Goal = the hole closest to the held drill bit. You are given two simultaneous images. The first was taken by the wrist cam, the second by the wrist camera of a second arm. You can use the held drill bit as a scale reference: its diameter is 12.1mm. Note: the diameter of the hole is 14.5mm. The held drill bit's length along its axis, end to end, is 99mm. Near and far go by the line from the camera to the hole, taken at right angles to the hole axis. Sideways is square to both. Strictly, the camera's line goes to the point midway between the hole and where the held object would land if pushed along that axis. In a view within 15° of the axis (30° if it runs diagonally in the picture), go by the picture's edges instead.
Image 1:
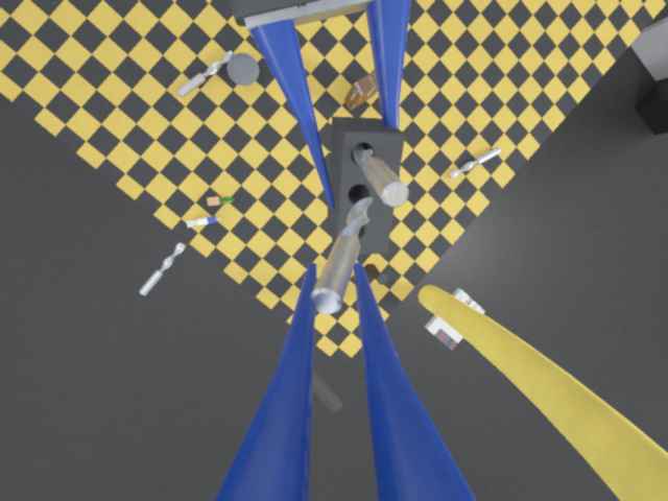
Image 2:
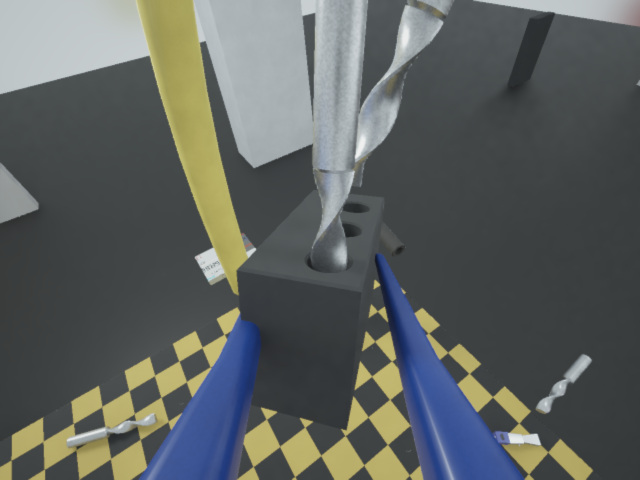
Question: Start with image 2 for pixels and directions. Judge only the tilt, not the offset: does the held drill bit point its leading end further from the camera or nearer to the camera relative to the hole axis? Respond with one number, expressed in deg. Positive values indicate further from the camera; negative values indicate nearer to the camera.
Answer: 2
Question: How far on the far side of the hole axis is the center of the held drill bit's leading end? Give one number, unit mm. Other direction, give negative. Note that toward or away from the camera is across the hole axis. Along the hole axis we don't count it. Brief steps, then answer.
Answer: Image 2: leading end at (347, 182), hole at (344, 228)
Image 1: leading end at (364, 202), hole at (358, 194)
Let g be the gap along the axis, d the offset away from image 2's camera, and s the offset to the right in image 2
s ≈ 0.0 mm
In image 2 it looks 17.2 mm out along the axis: 0.92 g + 0.4 d = 17.2
In image 1 it looks 6.1 mm out along the axis: 0.4 g + 0.85 d - 0.35 s = 6.1
Solving: g = 19.6 mm, d = -2.0 mm
Answer: -2.0
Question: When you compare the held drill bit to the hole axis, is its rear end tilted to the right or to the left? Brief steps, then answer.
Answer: Leading end at (347, 182)
50 mm back along its center line: (416, 31)
If it were straight, that would be at (358, 19)
The difference has a component of 58.2 px to the right
At about 3.39 px/mm, that's 58.2 / 3.39 = 17.2 mm
Its rear end leans asin(17.2 / 50) = 20° that way, so its leading end points to the left
Answer: Right
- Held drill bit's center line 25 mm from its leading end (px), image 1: (357, 219)
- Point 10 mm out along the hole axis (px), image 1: (361, 200)
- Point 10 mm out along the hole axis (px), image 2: (345, 205)
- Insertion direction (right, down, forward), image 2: [-0.03, 0.90, 0.44]
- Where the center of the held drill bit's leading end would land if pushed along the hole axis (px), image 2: (344, 230)
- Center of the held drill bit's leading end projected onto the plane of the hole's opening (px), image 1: (358, 192)
